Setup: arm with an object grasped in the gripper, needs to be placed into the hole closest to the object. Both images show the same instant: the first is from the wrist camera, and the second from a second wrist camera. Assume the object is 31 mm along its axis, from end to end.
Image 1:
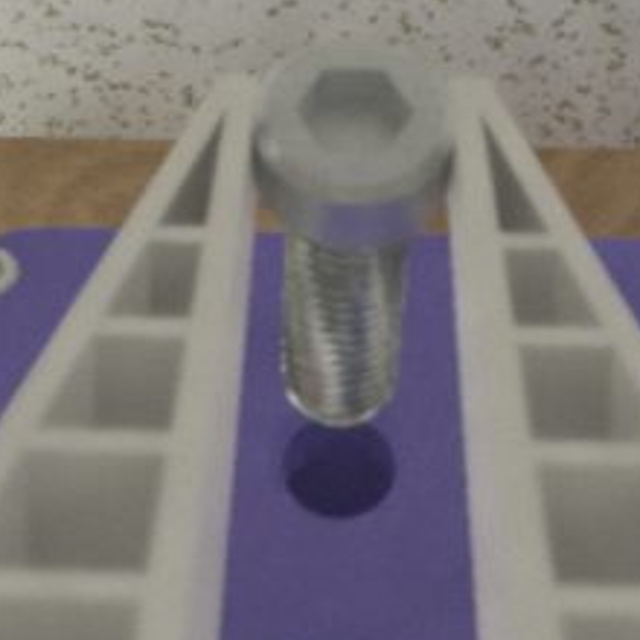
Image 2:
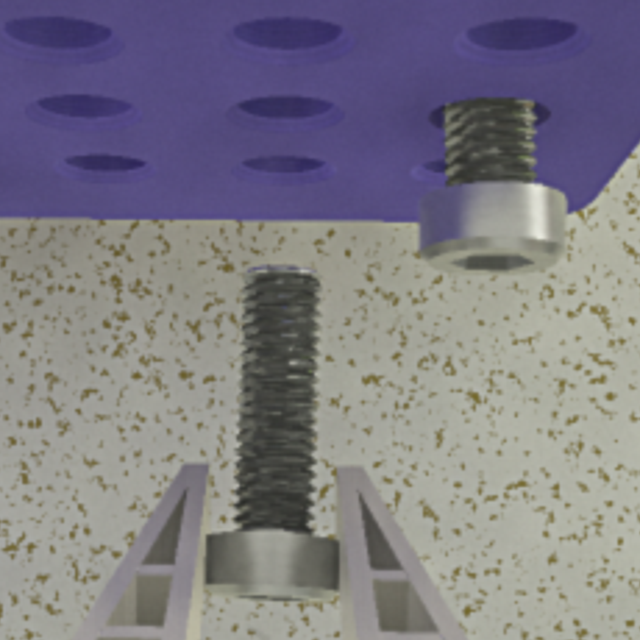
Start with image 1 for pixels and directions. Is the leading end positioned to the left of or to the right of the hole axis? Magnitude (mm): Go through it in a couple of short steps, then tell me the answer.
Leading end at (339, 377), hole at (338, 458)
Gap along the axis ≈ 10.4 mm
Pushed straight in, it lands at (338, 459)
Its miss has a component of 0.1 px left
Scale that way ≈ 13.87 px/mm
Offset = 0.1 / 13.87 = 0.0 mm
So: 0.0 mm

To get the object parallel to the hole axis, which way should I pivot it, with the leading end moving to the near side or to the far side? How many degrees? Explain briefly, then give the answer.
Leading end at (339, 377)
30 mm back along its center line: (354, 116)
If it were straight, that would be at (340, 96)
The difference has a component of 18.6 px to the near side
At about 12.93 px/mm, that's 18.6 / 12.93 = 1.4 mm
Its rear end leans asin(1.4 / 30) = 3° that way, so its leading end points to the far side
So: Near side, 3°

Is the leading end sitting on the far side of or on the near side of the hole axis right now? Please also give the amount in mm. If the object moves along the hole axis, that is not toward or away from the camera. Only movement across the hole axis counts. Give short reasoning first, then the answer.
Image 1: leading end at (339, 377), hole at (338, 458)
Image 2: leading end at (282, 275), hole at (283, 171)
Let g be the gap along the axis, d the offset away from image 1's camera, and s the offset to the right in image 1
s ≈ 0.0 mm
In image 1 it looks 5.4 mm out along the axis: 0.52 g + 0.85 d = 5.4
In image 2 it looks 10.0 mm out along the axis: 0.96 g + 0.28 d = 10.0
Solving: g = 10.4 mm, d = 0.0 mm
So: 0.0 mm
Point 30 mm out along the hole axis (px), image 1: (340, 202)
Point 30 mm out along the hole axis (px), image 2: (280, 478)
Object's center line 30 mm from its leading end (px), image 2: (270, 591)
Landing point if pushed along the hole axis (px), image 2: (283, 171)

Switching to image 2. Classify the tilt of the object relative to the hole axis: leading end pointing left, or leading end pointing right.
Right
